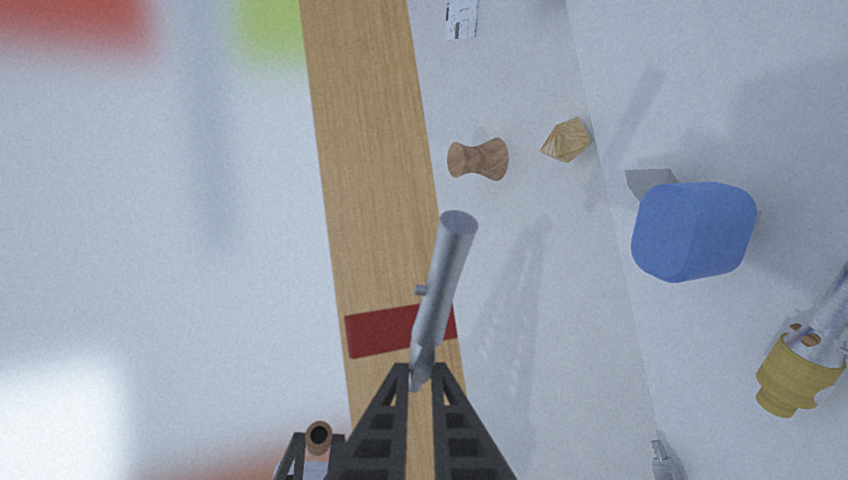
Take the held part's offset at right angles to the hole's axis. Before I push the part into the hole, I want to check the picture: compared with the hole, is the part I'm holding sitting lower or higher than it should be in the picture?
higher
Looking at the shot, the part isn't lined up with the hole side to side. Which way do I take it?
Left
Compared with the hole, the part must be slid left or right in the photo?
Left
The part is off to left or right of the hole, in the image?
Right
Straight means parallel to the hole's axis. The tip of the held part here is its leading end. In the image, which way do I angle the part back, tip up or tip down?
Tip up
